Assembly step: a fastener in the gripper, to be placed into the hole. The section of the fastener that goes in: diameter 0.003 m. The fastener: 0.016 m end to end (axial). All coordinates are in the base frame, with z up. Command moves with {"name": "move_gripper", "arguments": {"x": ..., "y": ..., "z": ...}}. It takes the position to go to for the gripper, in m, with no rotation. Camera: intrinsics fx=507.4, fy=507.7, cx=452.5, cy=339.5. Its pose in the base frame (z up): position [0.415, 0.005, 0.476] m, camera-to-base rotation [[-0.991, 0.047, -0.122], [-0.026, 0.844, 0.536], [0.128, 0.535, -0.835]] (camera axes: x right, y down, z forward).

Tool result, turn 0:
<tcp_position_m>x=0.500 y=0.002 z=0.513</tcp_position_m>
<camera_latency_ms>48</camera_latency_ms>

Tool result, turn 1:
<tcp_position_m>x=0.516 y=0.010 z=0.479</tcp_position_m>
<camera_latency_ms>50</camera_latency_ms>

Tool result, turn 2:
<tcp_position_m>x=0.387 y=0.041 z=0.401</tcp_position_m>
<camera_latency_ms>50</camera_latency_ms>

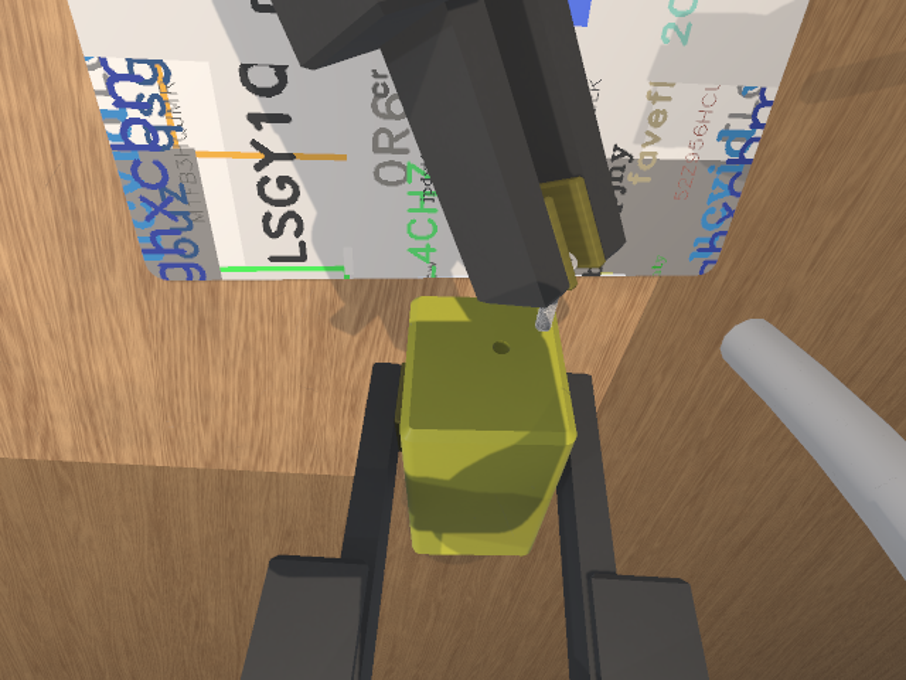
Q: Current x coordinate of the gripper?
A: 0.387 m
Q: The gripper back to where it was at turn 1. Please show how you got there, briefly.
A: Now at x=0.387 y=0.041 z=0.401
Move by x=0.129 y=-0.031 z=0.078
x: 0.387 + 0.129 = 0.516
y: 0.041 - 0.031 = 0.010
z: 0.401 + 0.078 = 0.479
Answer: {"name": "move_gripper", "arguments": {"x": 0.516, "y": 0.010, "z": 0.479}}
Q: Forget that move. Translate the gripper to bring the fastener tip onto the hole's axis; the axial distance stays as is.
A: {"name": "move_gripper", "arguments": {"x": 0.394, "y": 0.041, "z": 0.400}}
